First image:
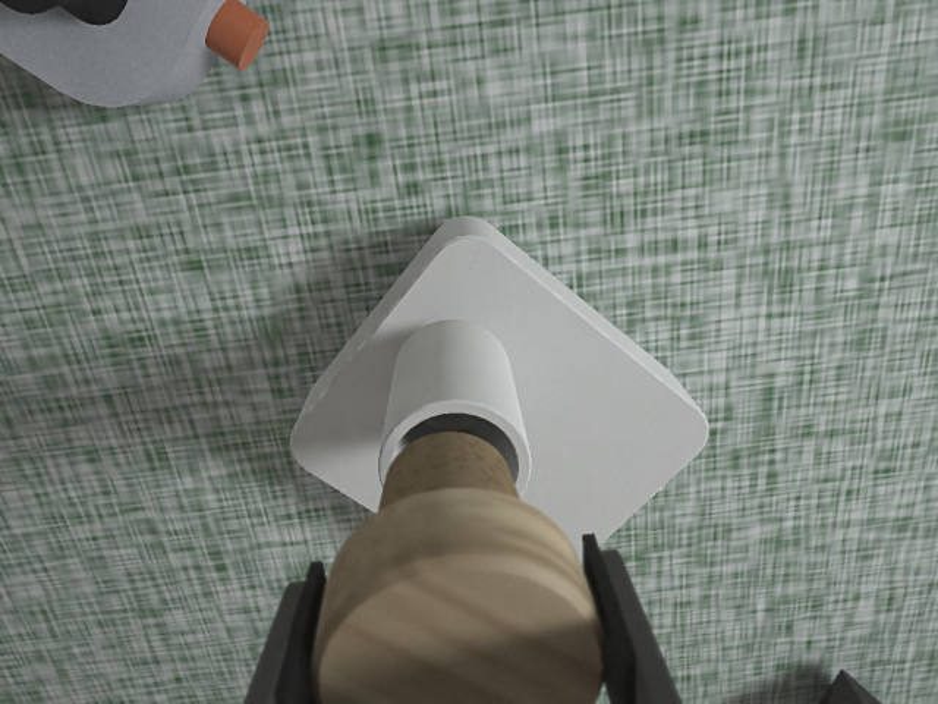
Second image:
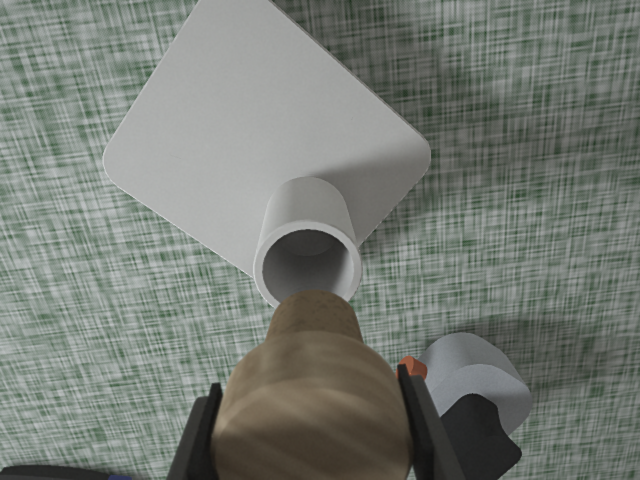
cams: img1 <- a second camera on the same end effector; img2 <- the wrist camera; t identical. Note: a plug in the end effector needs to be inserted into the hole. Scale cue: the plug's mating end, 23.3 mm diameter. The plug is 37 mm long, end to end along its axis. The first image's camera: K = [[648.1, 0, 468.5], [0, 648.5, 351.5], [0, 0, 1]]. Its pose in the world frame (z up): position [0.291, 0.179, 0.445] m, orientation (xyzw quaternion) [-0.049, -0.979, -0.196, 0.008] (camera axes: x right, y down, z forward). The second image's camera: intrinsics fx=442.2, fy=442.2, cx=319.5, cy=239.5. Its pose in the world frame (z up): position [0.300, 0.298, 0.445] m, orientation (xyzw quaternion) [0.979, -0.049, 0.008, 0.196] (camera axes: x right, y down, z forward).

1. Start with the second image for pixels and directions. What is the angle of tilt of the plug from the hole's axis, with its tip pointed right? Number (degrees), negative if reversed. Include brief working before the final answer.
Tip at (314, 327)
30 mm back along its center line: (312, 427)
If it were straight, that would be at (318, 425)
The difference has a component of 6.0 px left
At about 5.76 px/mm, that's 6.0 / 5.76 = 1.0 mm
Its tail end leans asin(1.0 / 30) = 2° that way, so its tip points right
Answer: 2
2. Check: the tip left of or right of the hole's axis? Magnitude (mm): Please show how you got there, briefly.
Tip at (314, 327), hole at (308, 271)
Gap along the axis ≈ 15.8 mm
Pushed straight in, it lands at (313, 294)
Its miss has a component of 4.2 px right
Scale that way ≈ 3.76 px/mm
Offset = 4.2 / 3.76 = 1.1 mm
Answer: right, 1.1 mm
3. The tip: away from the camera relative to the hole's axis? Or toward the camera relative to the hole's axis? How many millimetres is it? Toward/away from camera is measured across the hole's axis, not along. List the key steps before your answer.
The second image: tip at (314, 327), hole at (308, 271)
The first image: tip at (448, 488), hole at (455, 469)
Let g be the gap along the axis, d the offset away from the second image's camera, and s the offset to the right in the second image
s ≈ 1.1 mm
In the second image it looks 13.1 mm out along the axis: 0.45 g + 0.89 d - 0.01 s = 13.1
In the first image it looks 2.9 mm out along the axis: 0.54 g - 0.84 d = 2.9
Solving: g = 15.8 mm, d = 6.7 mm
Answer: away, 6.7 mm
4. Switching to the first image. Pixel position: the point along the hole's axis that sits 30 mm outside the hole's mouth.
(458, 583)
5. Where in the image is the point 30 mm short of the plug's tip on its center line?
(458, 630)
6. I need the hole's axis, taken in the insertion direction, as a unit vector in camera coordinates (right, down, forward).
[-0.03, -0.38, 0.92]
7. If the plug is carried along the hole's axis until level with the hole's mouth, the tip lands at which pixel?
(447, 438)
